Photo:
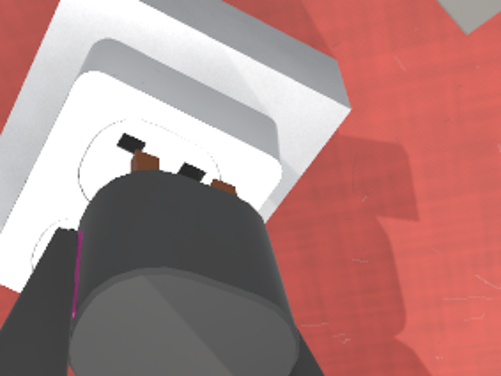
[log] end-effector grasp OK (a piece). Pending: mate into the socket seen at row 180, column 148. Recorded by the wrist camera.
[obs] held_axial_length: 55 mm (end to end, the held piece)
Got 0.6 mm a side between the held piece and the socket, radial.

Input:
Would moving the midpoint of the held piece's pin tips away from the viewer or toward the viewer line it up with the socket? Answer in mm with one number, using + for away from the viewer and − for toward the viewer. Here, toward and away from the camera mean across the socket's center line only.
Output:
22.1
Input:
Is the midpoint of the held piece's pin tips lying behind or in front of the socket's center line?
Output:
in front
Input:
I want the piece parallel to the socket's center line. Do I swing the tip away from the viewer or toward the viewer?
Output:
toward
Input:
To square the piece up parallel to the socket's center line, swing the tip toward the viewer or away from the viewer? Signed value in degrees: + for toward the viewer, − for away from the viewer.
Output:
2.2
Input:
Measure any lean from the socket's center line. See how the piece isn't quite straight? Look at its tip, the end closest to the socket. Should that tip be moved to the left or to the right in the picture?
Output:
Right
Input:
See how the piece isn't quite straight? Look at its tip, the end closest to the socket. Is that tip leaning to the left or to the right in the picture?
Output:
Left
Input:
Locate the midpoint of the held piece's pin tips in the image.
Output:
(167, 201)
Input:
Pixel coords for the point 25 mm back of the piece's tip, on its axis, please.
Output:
(173, 259)
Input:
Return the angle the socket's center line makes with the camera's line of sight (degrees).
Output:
33.5 degrees
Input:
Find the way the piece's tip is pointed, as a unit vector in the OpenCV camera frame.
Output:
[0.00, -0.49, 0.87]
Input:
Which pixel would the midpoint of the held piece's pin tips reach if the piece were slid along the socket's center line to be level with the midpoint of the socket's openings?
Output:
(178, 126)
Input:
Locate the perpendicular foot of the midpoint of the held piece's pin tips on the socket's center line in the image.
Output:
(132, 260)
